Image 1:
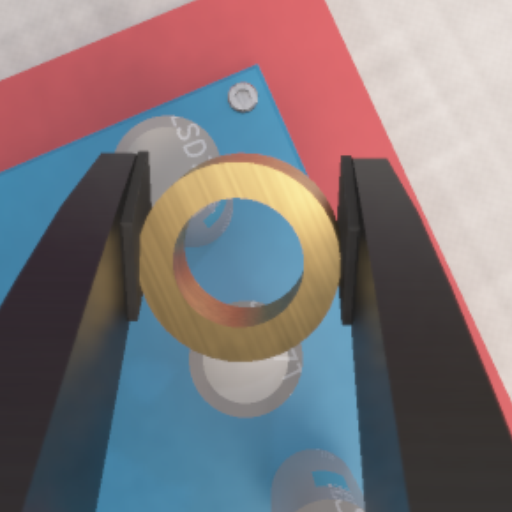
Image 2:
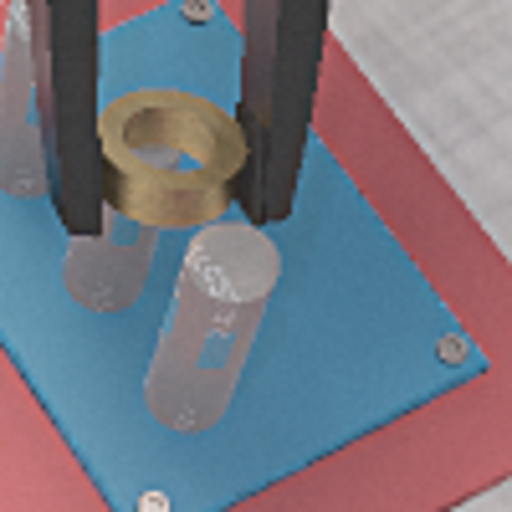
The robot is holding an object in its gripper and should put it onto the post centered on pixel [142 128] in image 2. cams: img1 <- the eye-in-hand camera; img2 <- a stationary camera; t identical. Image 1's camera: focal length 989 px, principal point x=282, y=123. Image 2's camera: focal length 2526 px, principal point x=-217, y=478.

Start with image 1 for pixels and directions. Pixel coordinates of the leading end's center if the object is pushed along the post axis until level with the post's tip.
x=246, y=250
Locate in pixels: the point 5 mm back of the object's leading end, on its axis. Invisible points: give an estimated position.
x=241, y=256
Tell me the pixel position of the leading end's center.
x=245, y=247
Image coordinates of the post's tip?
x=245, y=359
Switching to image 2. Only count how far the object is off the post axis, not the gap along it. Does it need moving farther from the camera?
Yes.
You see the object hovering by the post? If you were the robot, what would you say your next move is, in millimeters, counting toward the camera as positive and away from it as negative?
-13.3 mm
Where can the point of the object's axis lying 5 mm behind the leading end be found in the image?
x=167, y=154
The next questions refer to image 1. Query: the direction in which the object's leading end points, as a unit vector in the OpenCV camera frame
[0.07, -0.10, 0.99]
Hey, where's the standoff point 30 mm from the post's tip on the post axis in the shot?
x=239, y=372
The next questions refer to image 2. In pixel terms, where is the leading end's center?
x=162, y=177
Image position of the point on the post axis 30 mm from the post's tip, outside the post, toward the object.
x=169, y=24
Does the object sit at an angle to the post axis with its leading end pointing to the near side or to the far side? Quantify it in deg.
Near side, 17°
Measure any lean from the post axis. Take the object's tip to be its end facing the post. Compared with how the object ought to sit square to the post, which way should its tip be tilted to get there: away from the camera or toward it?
Away from the camera
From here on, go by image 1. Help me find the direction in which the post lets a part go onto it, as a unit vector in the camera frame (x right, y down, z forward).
[-0.02, 0.19, 0.98]
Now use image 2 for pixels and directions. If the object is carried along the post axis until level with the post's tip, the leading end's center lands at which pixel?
x=155, y=201
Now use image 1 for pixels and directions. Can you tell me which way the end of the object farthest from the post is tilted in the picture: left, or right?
Left
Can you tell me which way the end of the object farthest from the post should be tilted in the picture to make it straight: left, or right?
Right
